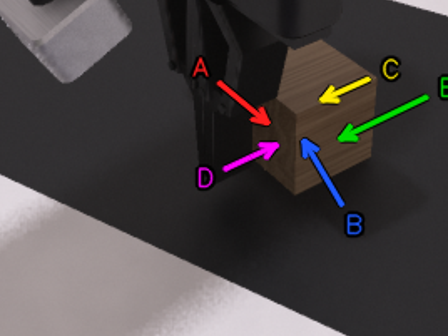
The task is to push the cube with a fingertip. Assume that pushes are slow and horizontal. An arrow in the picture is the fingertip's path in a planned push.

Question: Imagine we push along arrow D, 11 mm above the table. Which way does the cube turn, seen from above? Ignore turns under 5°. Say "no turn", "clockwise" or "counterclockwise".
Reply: no turn
